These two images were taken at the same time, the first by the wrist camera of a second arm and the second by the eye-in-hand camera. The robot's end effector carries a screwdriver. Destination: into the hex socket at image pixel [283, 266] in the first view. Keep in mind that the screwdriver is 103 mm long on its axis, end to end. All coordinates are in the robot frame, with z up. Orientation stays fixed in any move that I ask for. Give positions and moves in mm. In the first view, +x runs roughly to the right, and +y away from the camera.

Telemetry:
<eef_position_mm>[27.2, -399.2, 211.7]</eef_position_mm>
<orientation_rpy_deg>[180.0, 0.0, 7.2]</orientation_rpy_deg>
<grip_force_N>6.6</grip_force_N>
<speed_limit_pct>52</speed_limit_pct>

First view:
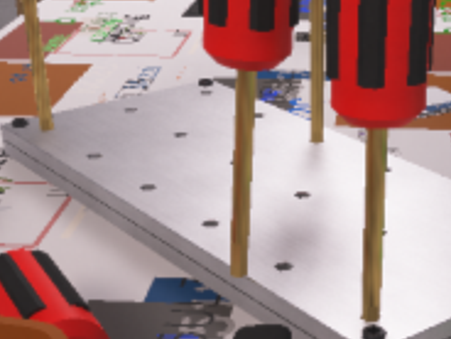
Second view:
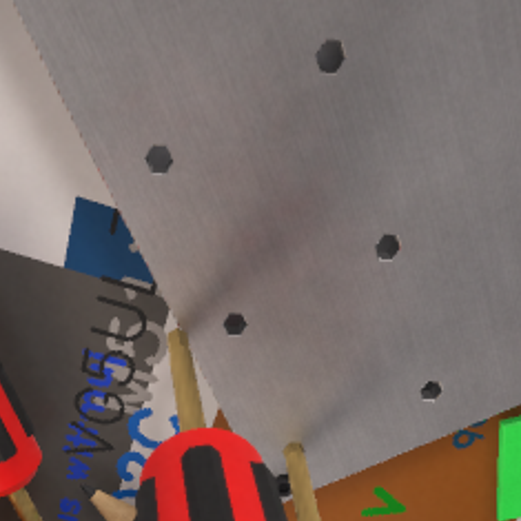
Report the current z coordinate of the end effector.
211.7 mm
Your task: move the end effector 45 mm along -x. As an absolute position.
[-17.8, -399.2, 211.7]
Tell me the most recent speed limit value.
52%
